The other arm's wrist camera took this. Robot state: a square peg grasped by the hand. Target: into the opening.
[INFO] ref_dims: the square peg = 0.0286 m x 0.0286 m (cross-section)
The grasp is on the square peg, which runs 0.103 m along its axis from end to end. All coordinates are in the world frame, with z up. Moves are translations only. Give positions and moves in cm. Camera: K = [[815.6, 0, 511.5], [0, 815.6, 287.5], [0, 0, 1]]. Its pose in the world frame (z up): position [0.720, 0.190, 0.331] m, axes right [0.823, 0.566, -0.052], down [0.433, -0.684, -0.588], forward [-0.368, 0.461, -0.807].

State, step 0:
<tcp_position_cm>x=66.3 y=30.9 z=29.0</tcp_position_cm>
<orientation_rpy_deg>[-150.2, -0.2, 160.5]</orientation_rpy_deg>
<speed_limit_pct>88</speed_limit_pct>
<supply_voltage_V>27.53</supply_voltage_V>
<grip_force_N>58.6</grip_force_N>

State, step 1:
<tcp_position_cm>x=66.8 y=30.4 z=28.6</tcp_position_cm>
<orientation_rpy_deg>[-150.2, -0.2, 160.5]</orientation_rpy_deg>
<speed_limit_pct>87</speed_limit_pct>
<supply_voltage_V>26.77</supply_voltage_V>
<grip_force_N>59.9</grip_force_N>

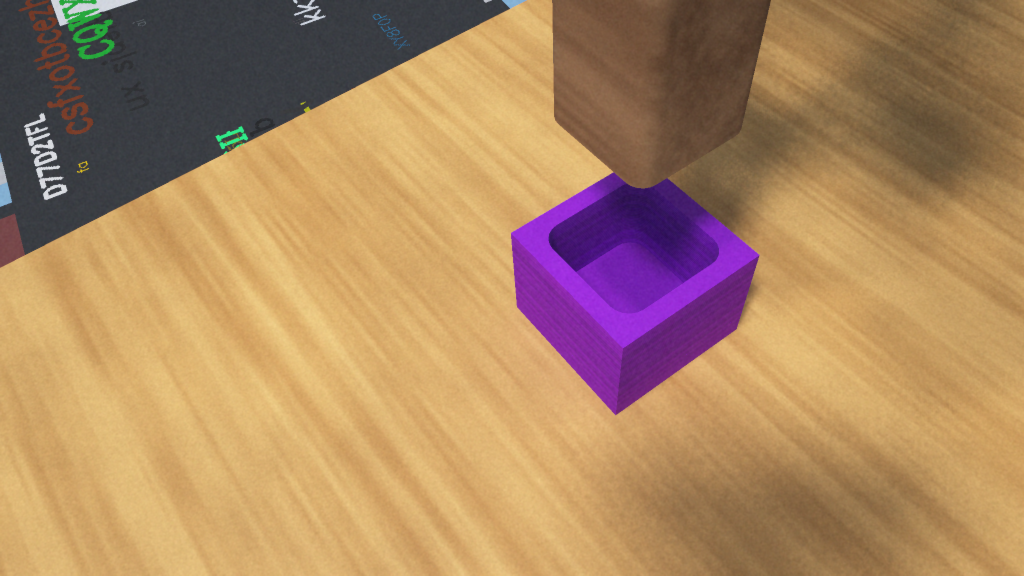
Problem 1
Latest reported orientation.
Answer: [-150.2, -0.2, 160.5]
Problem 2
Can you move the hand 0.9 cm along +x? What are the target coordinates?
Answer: x=67.7 y=30.4 z=28.6
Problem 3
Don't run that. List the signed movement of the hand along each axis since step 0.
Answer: x=0.5 y=-0.5 z=-0.4
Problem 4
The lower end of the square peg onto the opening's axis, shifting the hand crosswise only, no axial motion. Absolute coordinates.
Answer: x=66.8 y=30.3 z=28.6
